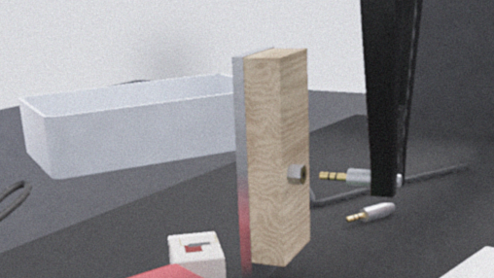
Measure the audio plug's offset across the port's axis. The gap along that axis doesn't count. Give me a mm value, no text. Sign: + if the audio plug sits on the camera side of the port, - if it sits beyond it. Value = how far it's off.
-2.7
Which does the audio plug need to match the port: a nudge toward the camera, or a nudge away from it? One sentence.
It needs a nudge toward the camera.
